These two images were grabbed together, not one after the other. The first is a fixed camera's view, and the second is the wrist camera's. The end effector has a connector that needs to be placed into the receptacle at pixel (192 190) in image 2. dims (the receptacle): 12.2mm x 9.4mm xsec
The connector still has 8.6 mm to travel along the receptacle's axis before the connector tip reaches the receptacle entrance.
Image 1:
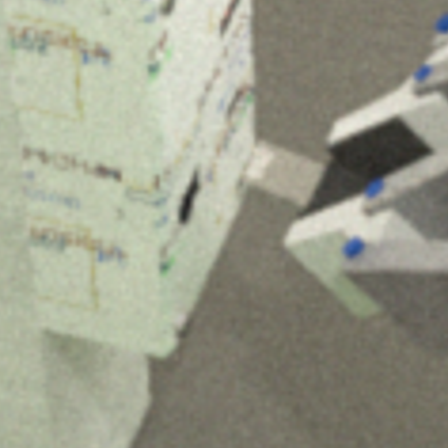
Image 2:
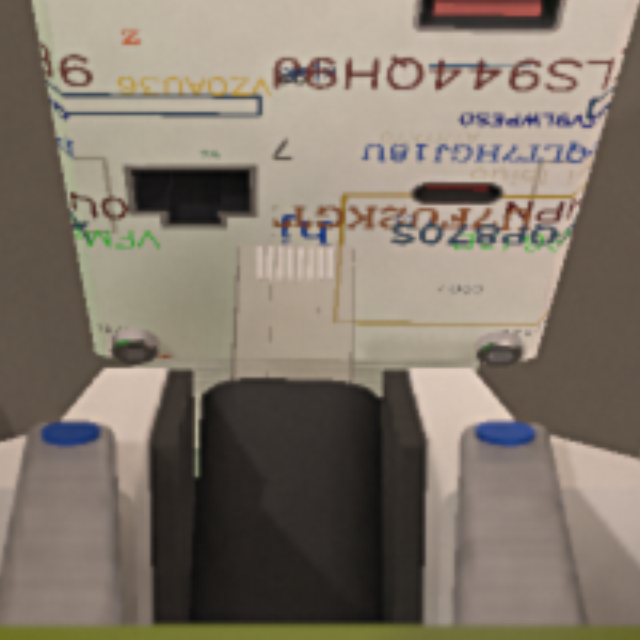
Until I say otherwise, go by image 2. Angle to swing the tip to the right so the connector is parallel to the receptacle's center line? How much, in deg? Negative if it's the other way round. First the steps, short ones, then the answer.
Tip at [295, 256]
30 mm back along its center line: [287, 551]
If it were straight, that would be at [296, 531]
The difference has a component of 7.0 px to the left
At about 11.0 px/mm, that's 7.0 / 11.0 = 0.6 mm
Its rear end leans asin(0.6 / 30) = 1° that way, so its tip points to the right
=> -1
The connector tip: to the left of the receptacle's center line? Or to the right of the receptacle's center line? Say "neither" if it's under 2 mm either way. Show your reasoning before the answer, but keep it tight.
Tip at [295, 256], receptacle at [192, 190]
Gap along the axis ≈ 8.6 mm
Pushed straight in, it lands at [295, 190]
Its miss has a component of 103.5 px to the right
Scale that way ≈ 9.56 px/mm
Offset = 103.5 / 9.56 = 10.8 mm
=> Right
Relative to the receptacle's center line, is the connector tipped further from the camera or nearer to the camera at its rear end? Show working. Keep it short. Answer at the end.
If it were straight, the connector would be seen about 55° from end-on
It's seen about 65° from end-on
Its rear end leans 65 - 55 = 10° further from the camera, so its tip points nearer to the camera
=> Further
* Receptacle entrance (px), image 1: [188, 198]
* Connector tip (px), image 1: [245, 169]
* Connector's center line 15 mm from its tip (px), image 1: [314, 195]
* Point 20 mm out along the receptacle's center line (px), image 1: [282, 220]
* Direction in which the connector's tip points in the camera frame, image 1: [-0.93, -0.36, 0.02]
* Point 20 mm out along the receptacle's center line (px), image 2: [184, 354]
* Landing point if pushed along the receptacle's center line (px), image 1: [205, 160]
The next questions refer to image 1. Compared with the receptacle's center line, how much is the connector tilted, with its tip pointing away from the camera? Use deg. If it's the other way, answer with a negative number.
-7
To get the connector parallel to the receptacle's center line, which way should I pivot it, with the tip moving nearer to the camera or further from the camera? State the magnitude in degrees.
Further, 7°
